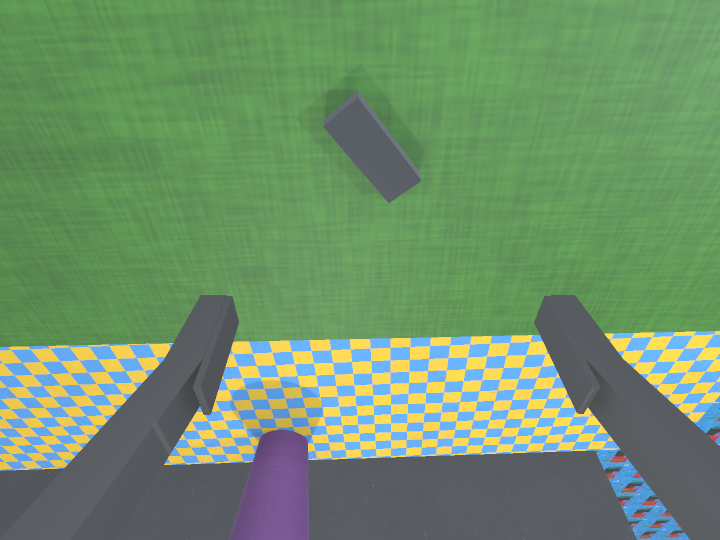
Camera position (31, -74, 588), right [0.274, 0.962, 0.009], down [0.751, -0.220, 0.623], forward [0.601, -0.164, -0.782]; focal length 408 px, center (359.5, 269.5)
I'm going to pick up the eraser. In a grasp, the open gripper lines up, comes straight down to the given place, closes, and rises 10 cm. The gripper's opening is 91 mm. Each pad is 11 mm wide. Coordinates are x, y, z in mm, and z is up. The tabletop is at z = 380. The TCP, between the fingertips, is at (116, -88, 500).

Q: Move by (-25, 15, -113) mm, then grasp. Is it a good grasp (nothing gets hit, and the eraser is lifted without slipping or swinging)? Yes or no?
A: No
